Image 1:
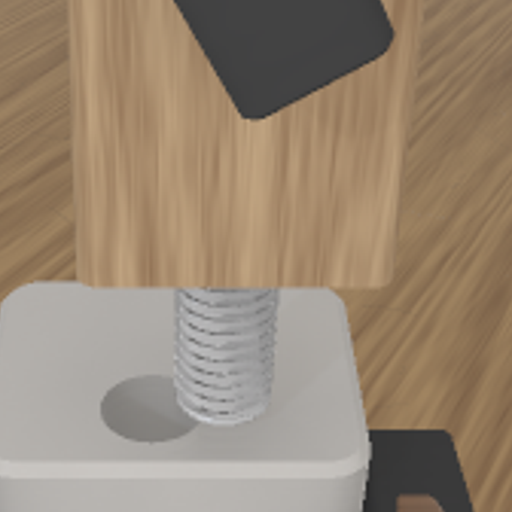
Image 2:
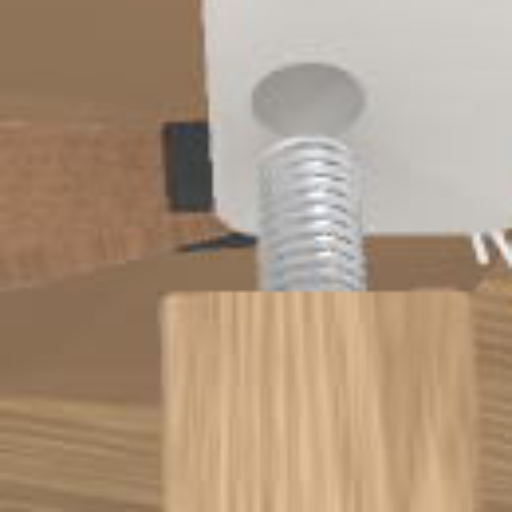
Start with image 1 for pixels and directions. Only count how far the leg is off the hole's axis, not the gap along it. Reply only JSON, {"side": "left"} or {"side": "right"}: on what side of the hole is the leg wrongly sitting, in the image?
{"side": "right"}
